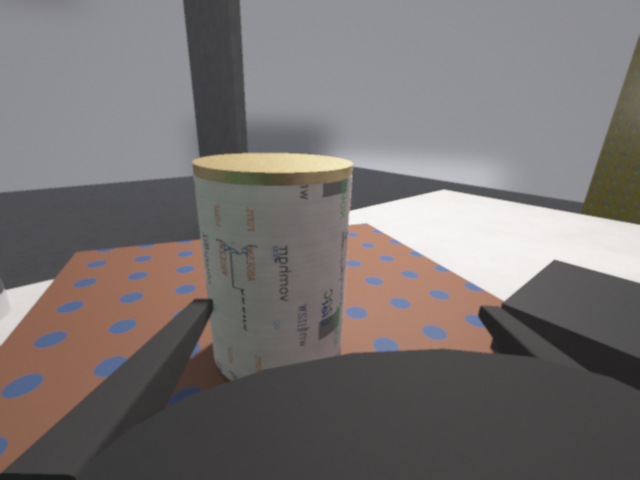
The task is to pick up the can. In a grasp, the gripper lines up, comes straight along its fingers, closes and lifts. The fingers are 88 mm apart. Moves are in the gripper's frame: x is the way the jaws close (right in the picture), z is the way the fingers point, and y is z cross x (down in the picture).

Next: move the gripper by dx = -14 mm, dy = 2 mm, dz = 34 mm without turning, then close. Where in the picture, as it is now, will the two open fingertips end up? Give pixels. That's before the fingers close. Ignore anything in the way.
[206, 264] and [408, 269]

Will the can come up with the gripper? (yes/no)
no

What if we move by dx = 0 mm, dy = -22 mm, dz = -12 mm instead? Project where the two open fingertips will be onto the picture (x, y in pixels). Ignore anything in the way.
[190, 258] and [517, 266]

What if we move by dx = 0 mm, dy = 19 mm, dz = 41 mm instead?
[245, 291] and [429, 296]
